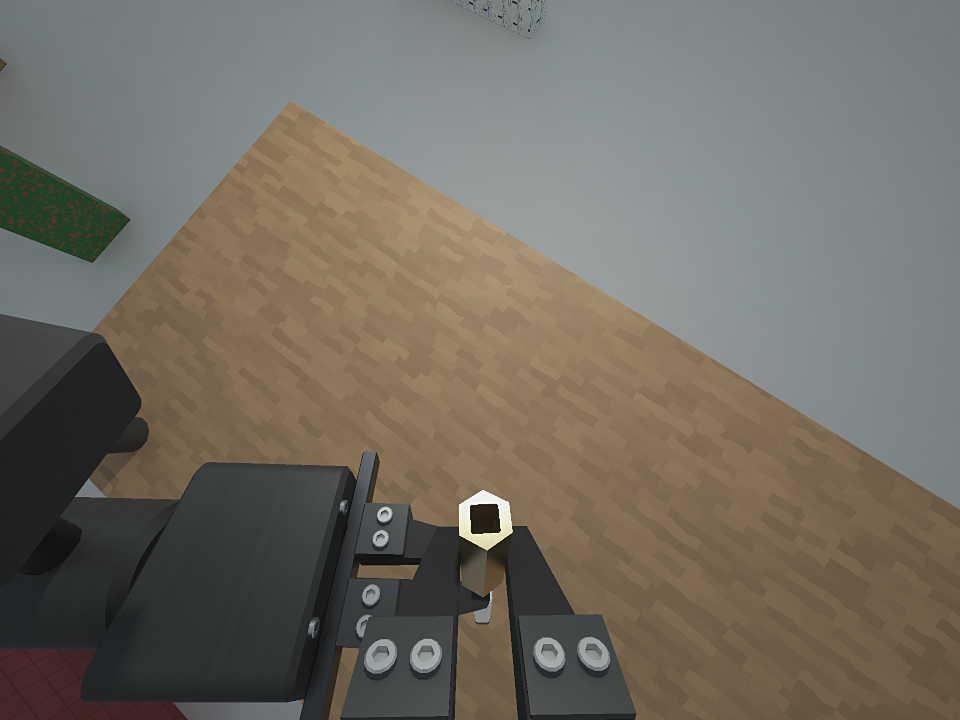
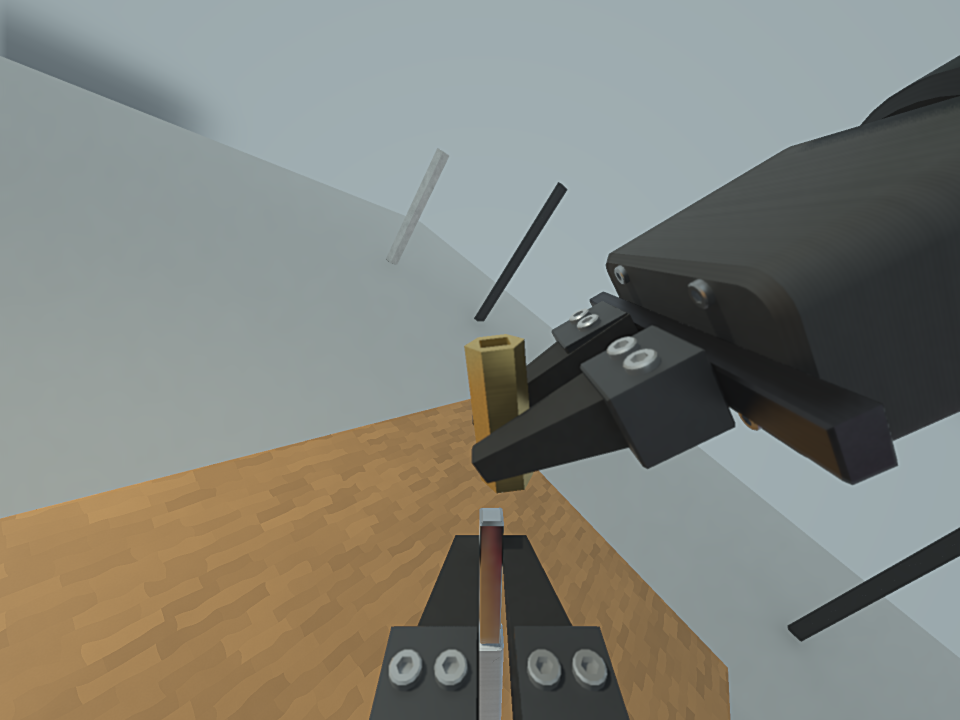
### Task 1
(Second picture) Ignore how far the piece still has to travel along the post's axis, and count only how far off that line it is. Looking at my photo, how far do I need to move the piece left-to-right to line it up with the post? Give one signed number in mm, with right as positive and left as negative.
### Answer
-3.9 mm

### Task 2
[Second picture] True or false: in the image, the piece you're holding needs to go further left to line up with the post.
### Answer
True

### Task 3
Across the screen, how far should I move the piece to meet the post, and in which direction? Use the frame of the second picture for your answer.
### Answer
3.9 mm to the left

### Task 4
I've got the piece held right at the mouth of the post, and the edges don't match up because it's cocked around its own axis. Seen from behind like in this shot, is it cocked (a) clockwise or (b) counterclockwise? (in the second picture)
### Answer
b

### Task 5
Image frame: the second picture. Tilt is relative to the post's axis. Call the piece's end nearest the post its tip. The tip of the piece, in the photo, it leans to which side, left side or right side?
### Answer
right

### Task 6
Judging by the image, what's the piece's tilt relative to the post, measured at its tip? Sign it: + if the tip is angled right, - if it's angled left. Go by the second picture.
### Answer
6°
